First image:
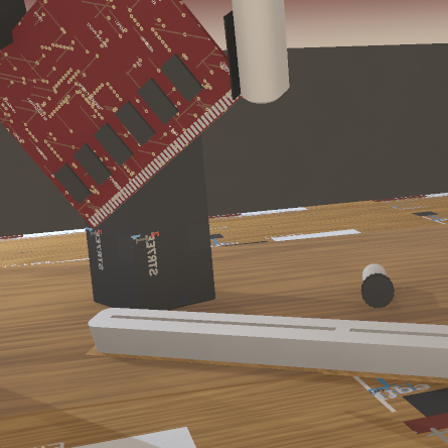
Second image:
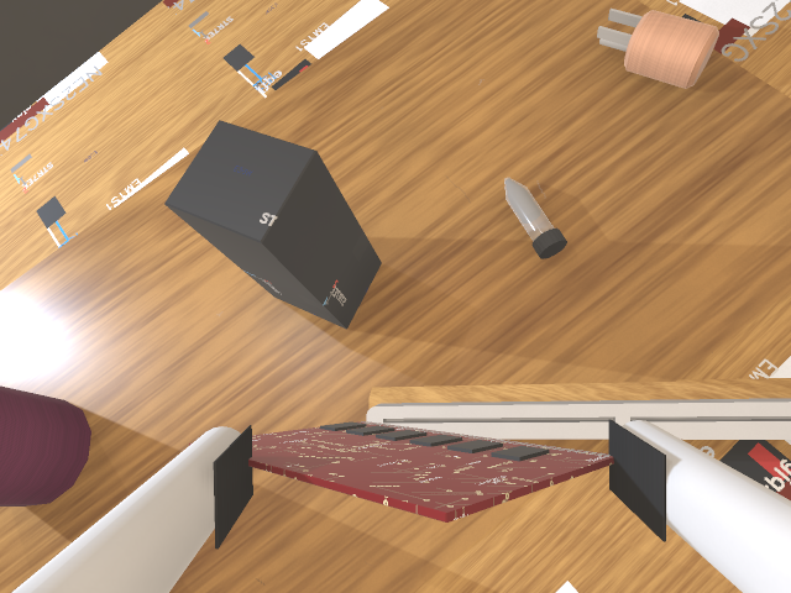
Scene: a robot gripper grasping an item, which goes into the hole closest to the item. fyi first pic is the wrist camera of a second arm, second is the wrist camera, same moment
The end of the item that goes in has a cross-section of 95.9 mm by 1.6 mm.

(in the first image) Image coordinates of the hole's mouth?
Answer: (218, 322)
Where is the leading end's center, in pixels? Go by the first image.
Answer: (166, 164)
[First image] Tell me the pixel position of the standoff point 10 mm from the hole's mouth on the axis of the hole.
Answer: (211, 299)
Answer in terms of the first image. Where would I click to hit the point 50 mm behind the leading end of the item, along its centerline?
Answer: (69, 48)
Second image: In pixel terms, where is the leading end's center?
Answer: (466, 437)
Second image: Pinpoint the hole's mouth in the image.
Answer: (494, 420)
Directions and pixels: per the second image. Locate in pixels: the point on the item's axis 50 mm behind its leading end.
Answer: (343, 460)
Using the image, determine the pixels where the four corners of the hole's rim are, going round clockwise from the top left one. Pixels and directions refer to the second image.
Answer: (387, 418), (609, 417), (609, 422), (387, 423)
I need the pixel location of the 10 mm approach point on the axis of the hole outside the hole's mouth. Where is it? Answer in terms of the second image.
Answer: (493, 423)
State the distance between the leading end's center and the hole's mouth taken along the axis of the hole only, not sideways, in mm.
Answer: 61.9 mm
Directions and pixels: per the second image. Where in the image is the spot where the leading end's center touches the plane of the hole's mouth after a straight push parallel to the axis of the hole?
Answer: (479, 411)
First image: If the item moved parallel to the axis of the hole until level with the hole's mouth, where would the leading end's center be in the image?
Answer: (209, 316)
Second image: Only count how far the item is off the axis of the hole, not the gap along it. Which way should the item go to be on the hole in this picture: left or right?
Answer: right
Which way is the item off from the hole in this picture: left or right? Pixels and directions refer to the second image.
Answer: left
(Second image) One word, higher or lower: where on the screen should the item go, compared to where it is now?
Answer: lower
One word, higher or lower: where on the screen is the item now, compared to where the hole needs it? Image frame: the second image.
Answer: higher
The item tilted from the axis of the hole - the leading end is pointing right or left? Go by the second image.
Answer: Right
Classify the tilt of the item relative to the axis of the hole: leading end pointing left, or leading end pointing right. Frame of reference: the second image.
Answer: Right
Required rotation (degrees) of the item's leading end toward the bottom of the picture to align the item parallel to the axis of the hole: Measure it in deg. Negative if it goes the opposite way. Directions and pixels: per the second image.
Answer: -1
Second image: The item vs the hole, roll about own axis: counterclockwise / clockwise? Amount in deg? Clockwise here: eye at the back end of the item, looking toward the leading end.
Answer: Clockwise, 1°
